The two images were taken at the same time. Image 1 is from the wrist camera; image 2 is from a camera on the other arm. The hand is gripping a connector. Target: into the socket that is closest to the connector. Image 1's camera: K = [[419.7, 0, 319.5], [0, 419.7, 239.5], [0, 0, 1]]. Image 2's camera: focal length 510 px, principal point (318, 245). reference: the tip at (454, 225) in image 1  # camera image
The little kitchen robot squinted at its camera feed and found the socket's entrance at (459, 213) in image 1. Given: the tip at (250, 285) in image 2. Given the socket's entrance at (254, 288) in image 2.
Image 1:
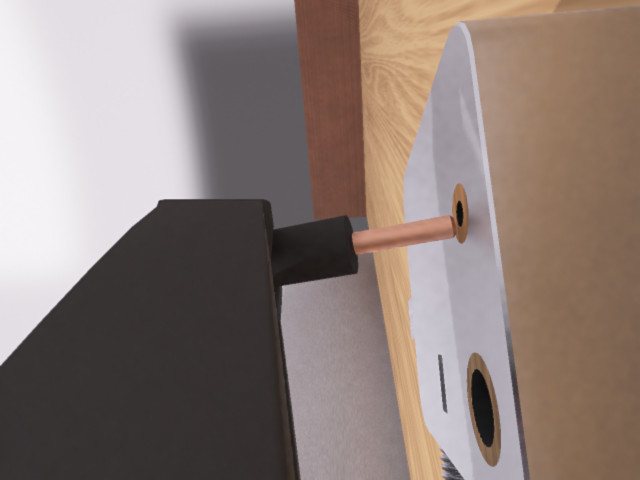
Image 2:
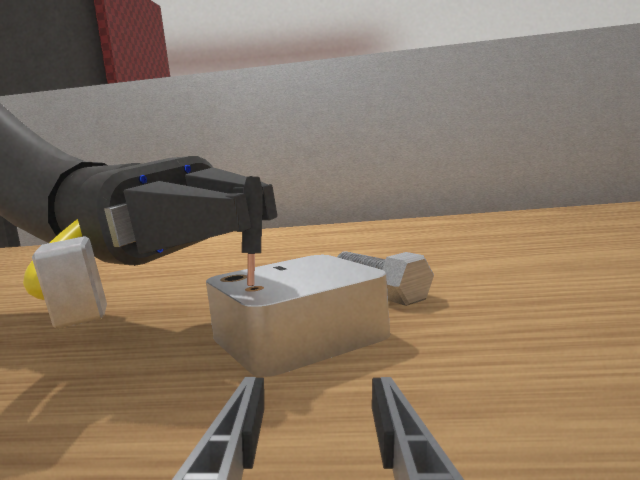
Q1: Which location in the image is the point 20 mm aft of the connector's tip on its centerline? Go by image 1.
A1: (340, 246)
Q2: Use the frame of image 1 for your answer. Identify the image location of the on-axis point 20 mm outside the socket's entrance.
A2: (344, 220)
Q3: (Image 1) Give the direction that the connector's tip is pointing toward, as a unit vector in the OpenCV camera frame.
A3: [0.96, -0.18, -0.23]
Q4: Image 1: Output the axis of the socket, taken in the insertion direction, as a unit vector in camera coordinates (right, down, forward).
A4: [1.00, -0.05, -0.07]
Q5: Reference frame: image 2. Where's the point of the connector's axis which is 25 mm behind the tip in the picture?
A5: (251, 240)
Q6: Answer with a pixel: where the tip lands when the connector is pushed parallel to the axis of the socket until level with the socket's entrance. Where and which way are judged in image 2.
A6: (250, 288)
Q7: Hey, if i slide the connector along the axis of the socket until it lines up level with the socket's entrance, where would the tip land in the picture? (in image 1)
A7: (463, 225)
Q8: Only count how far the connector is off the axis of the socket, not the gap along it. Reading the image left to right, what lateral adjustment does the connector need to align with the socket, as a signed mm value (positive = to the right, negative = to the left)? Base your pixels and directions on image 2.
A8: +2 mm
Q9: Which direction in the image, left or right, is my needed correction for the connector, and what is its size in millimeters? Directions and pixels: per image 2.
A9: Right, 2 mm
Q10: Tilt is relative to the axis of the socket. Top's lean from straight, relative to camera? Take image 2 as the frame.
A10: 9° away from the camera.
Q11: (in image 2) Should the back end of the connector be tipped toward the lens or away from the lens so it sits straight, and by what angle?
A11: Toward the lens, 9°
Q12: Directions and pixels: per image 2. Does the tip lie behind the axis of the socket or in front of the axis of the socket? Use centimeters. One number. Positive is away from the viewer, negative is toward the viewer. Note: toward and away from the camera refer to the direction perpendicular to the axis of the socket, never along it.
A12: 0.2
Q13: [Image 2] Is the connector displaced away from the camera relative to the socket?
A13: Yes
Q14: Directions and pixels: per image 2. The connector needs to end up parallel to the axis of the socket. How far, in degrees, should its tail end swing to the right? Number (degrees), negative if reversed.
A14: -8
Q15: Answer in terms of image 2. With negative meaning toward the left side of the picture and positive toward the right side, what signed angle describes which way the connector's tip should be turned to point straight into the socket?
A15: +8°
